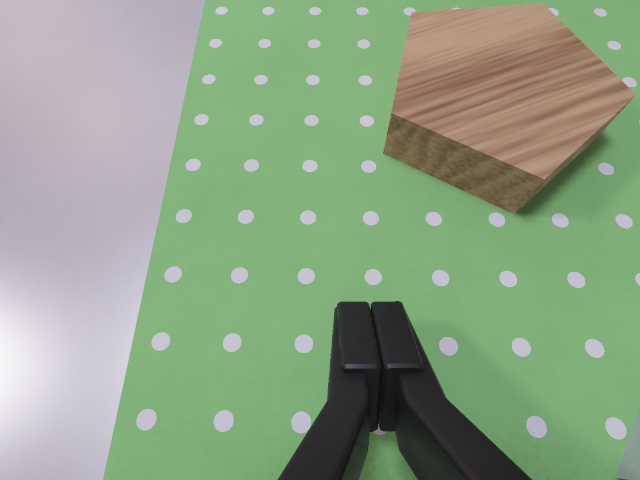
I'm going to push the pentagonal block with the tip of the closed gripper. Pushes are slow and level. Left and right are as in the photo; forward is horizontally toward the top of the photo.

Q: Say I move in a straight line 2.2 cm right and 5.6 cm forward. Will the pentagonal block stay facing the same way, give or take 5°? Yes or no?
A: No

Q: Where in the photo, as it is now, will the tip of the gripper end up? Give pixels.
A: (436, 129)

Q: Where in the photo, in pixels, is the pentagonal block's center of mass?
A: (492, 97)

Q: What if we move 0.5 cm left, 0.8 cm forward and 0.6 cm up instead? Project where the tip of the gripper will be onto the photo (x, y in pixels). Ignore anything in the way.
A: (347, 283)

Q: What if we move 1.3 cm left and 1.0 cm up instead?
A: (305, 319)
